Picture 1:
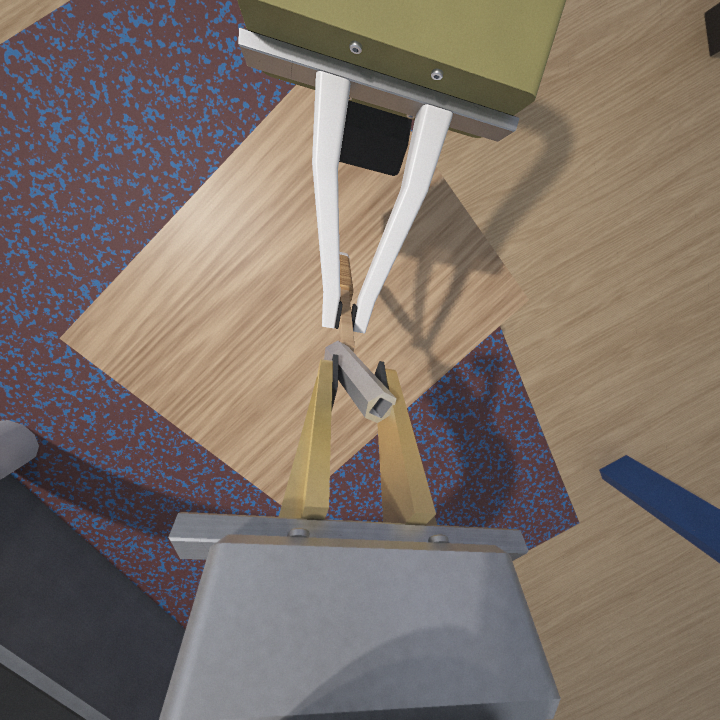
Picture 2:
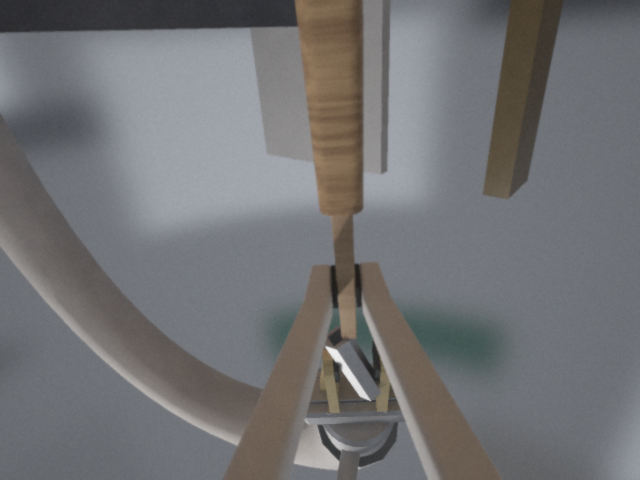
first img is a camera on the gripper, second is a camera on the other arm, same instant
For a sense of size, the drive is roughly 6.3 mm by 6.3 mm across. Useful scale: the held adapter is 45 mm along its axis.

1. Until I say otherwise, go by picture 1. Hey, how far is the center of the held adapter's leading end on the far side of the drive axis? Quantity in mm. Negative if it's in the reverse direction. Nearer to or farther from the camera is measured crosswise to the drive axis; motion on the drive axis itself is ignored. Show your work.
Picture 1: leading end at (335, 352), drive at (347, 350)
Picture 2: leading end at (336, 337), drive at (348, 331)
Let g be the gap along the axis, d the offset away from picture 1's camera, and s the offset to the right in picture 1
s ≈ -5.3 mm
In picture 1 it looks 0.7 mm out along the axis: 0.53 g + 0.85 d + 0.03 s = 0.7
In picture 2 it looks 2.1 mm out along the axis: 0.5 g - 0.85 d + 0.18 s = 2.1
Solving: g = 3.8 mm, d = -1.4 mm
Answer: -1.4
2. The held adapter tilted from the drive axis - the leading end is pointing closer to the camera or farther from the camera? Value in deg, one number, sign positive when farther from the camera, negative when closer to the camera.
4
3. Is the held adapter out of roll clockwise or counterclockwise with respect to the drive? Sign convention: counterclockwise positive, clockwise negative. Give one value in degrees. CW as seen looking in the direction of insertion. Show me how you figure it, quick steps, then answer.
Across its leading end, its midline runs from (329, 362) to (342, 343)
Matched to the drive, that would run from (334, 363) to (337, 341)
So it's rolled about 28° clockwise
Answer: -28
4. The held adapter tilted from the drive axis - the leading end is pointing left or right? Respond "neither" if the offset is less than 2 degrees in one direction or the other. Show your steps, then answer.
Leading end at (335, 352)
30 mm back along its center line: (363, 386)
If it were straight, that would be at (336, 395)
The difference has a component of 27.5 px right
At about 2.63 px/mm, that's 27.5 / 2.63 = 10.5 mm
Its back end leans asin(10.5 / 30) = 20° that way, so its leading end points left
Answer: left
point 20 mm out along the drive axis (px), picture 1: (348, 375)
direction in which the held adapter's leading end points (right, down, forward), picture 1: [-0.41, -0.44, 0.80]
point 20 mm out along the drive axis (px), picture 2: (350, 353)
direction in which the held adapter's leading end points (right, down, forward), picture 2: [-0.41, -0.73, -0.55]
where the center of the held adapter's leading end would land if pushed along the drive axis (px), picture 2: (336, 332)
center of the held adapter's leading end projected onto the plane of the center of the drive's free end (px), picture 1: (335, 348)
